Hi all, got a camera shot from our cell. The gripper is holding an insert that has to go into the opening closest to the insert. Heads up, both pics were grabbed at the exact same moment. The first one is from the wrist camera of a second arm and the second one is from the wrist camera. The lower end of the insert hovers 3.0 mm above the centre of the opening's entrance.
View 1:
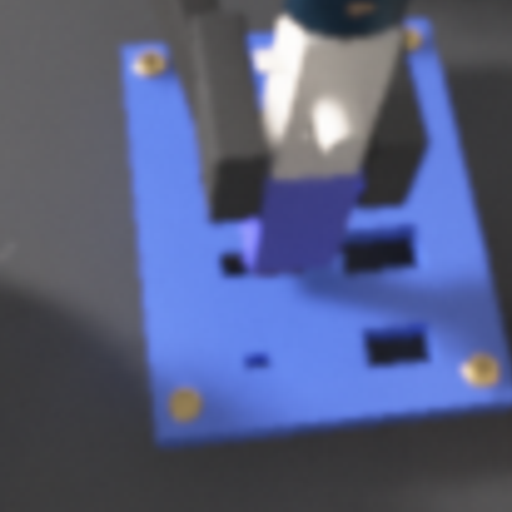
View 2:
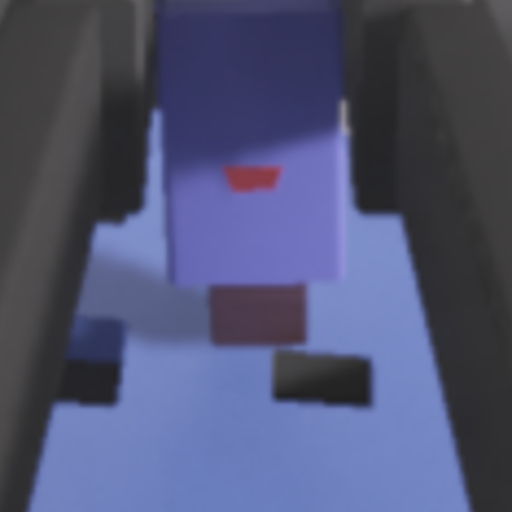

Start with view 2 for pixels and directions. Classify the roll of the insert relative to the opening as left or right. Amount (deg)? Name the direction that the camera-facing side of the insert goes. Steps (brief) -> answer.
Across its leading end, its midline runs from (213, 325) to (306, 323)
Matched to the opening, that would run from (213, 324) to (306, 324)
So it's rolled about 2° right
Answer: Right, 2°
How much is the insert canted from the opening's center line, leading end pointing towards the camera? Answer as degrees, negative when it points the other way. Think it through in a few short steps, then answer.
If it were straight, the insert would be seen about 44° from end-on
It's seen about 44° from end-on
Its top leans 44 - 44 = 0°
Answer: 0
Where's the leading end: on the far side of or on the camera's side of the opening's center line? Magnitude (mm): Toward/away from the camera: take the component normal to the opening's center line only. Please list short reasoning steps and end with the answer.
View 2: leading end at (259, 324), opening at (322, 378)
View 1: leading end at (278, 264), opening at (244, 263)
Let g be the gap along the axis, d the offset away from view 2's camera, and s the offset to the right in view 2
s ≈ -6.1 mm
In view 2 it looks 3.4 mm out along the axis: 0.69 g + 0.73 d + 0.02 s = 3.4
In view 1 it looks -0.2 mm out along the axis: 0.45 g - 0.89 d - 0.05 s = -0.2
Solving: g = 2.9 mm, d = 2.1 mm
Answer: Far side, 2.1 mm
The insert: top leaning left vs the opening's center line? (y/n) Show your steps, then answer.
Leading end at (259, 324)
30 mm back along its center line: (250, 45)
If it were straight, that would be at (284, 44)
The difference has a component of 32.9 px left
At about 11.59 px/mm, that's 32.9 / 11.59 = 2.8 mm
Its top leans asin(2.8 / 30) = 5° that way, so its leading end points right
Answer: Yes
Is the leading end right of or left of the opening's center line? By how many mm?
Left, 6.1 mm
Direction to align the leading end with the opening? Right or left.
Right
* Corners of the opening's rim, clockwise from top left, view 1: (217, 252), (266, 247), (270, 274), (221, 279)
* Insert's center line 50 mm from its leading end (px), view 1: (319, 106)
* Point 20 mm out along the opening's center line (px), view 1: (244, 211)
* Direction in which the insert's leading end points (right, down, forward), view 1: [-0.10, 0.48, 0.87]
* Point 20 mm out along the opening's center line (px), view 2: (341, 195)
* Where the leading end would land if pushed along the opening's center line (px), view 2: (257, 350)
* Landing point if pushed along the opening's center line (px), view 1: (277, 271)
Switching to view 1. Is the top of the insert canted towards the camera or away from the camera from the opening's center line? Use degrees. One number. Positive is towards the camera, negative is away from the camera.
-1
